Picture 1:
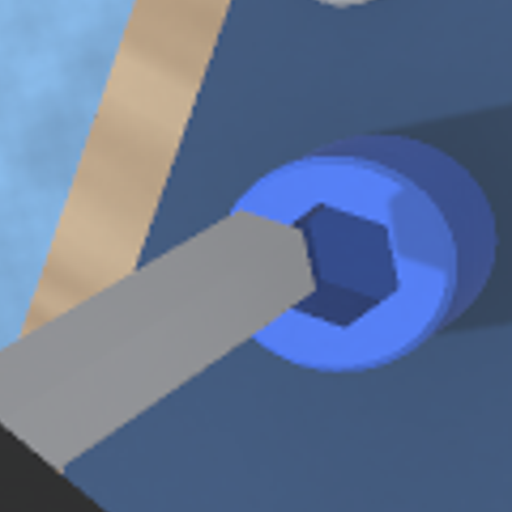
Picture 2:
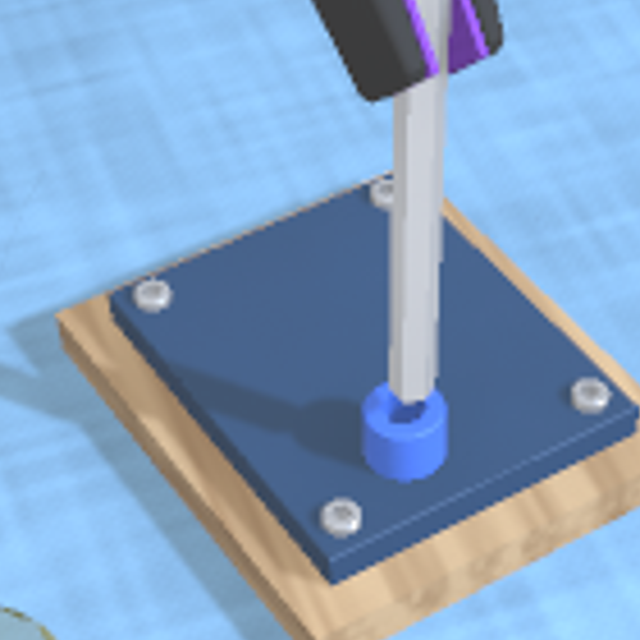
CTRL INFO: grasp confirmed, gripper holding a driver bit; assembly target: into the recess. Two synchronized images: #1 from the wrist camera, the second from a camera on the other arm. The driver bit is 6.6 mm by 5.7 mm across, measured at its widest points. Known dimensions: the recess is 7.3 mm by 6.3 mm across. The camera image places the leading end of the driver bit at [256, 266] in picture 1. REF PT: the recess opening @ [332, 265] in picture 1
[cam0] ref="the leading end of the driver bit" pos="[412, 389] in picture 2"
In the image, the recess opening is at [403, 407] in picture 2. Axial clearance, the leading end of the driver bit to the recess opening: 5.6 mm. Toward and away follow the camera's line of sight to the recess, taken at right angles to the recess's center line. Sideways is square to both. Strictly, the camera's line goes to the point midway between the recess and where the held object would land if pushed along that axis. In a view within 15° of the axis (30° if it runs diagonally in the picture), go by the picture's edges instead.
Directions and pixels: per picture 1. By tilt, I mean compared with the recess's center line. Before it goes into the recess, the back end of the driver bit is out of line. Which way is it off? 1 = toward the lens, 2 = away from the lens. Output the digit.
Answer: 2
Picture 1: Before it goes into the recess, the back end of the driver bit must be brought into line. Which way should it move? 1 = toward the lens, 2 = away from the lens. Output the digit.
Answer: 1
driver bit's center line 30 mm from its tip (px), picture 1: [43, 401]
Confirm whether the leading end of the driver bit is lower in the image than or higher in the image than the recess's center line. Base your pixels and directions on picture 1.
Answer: higher
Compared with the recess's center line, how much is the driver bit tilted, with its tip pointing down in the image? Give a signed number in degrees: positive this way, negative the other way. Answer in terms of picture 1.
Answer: -1
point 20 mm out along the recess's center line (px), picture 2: [401, 303]
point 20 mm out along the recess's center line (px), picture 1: [215, 335]
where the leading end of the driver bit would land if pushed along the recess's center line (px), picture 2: [412, 417]
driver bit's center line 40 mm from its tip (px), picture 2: [418, 157]
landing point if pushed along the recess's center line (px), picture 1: [287, 248]
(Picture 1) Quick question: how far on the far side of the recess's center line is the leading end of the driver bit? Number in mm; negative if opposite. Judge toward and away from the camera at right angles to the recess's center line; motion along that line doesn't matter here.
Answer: 1
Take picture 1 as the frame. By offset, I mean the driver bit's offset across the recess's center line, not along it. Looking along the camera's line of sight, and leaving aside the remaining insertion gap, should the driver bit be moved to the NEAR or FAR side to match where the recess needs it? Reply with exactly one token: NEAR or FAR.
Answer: NEAR
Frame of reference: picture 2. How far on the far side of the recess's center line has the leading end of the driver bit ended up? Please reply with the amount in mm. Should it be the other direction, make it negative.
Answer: -2
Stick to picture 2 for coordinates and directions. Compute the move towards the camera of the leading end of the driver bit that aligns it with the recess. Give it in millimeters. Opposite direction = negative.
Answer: -2
